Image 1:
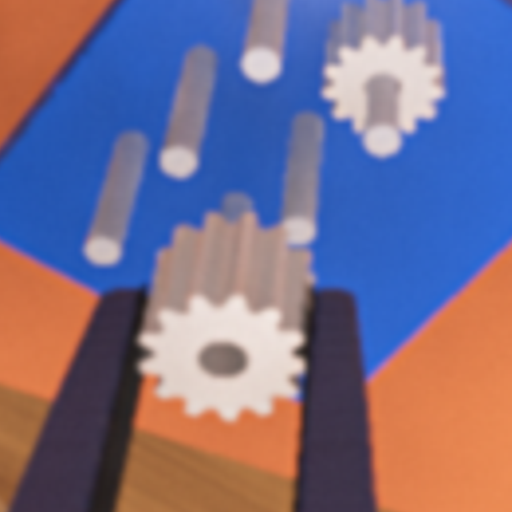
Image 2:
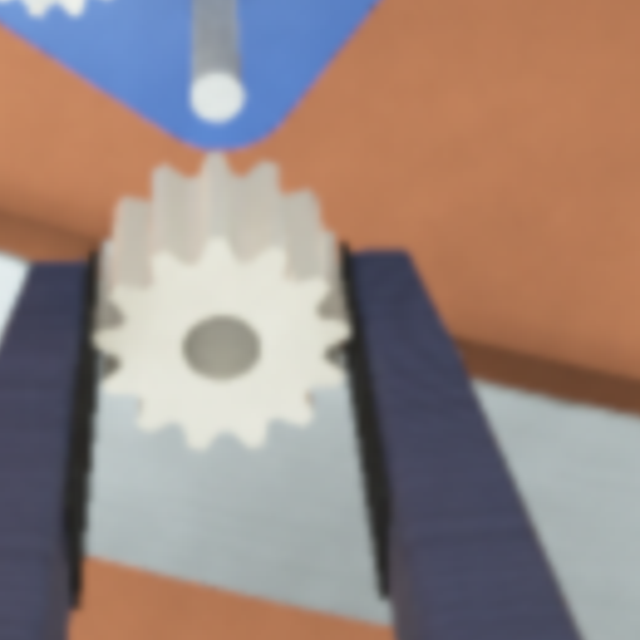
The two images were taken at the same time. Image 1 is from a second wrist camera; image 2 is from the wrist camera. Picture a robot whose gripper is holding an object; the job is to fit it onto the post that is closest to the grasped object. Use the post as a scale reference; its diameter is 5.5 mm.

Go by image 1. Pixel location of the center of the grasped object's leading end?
[236, 272]
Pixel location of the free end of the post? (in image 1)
[261, 64]
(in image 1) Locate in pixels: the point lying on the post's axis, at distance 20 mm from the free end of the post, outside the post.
[248, 143]
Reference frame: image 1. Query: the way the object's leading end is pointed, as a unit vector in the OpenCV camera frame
[0.00, -0.52, 0.85]
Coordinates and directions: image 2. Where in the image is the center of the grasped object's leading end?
[219, 256]
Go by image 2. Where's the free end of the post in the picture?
[217, 97]
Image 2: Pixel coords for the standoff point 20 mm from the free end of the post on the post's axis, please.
[220, 180]
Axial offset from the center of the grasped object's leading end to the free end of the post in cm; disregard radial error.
4.22 cm
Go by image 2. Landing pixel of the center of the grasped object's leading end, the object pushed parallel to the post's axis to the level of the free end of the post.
[212, 64]
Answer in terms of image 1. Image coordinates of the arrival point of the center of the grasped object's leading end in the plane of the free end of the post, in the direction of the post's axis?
[264, 86]
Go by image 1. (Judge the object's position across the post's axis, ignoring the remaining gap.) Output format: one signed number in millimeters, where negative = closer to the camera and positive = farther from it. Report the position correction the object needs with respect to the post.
-3.7
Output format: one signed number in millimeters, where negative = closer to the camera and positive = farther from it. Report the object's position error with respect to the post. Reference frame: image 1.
3.7
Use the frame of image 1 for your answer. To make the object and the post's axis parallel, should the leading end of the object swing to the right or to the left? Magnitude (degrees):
0.0°
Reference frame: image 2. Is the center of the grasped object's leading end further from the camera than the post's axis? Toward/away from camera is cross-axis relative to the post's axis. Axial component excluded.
No
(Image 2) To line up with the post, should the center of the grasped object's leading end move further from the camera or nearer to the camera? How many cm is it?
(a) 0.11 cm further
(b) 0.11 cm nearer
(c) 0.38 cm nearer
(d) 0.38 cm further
d
